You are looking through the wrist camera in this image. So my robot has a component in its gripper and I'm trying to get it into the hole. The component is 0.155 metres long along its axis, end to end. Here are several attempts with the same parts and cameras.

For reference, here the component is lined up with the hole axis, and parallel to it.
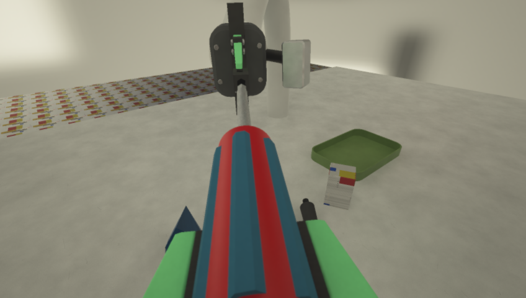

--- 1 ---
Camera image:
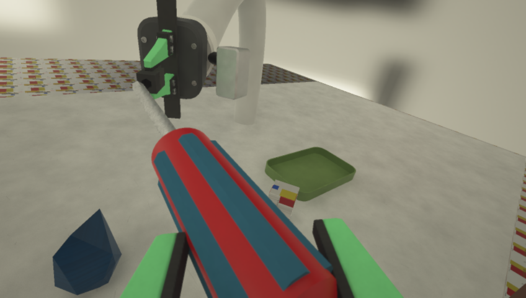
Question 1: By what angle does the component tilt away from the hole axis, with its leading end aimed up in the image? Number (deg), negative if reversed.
4
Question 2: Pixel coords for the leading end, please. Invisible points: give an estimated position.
(137, 86)
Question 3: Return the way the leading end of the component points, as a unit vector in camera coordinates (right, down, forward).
[-0.56, -0.48, 0.68]

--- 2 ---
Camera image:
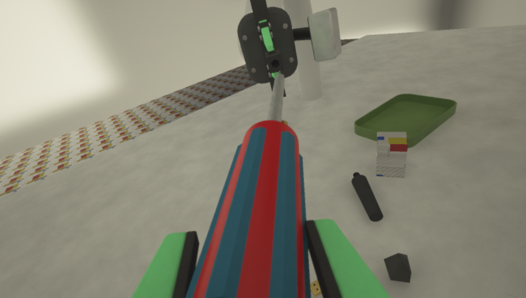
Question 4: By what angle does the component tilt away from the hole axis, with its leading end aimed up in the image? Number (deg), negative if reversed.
2
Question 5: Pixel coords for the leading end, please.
(280, 77)
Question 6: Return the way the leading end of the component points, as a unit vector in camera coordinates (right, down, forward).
[0.10, -0.56, 0.82]
